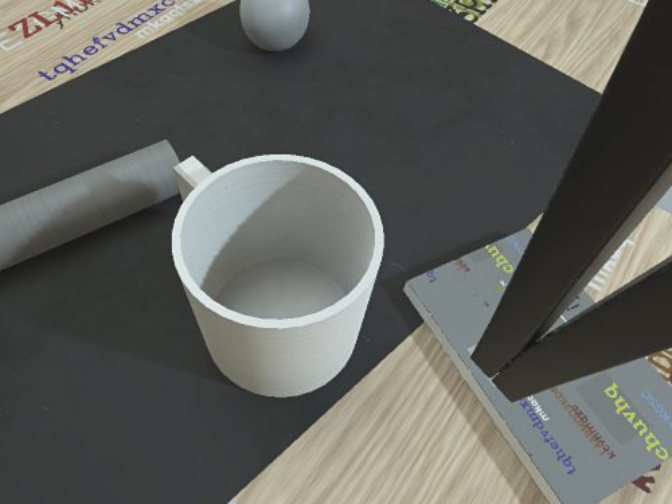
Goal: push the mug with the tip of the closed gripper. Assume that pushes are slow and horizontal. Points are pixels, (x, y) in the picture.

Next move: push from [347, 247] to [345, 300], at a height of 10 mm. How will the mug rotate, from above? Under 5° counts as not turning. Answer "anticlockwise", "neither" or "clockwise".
clockwise
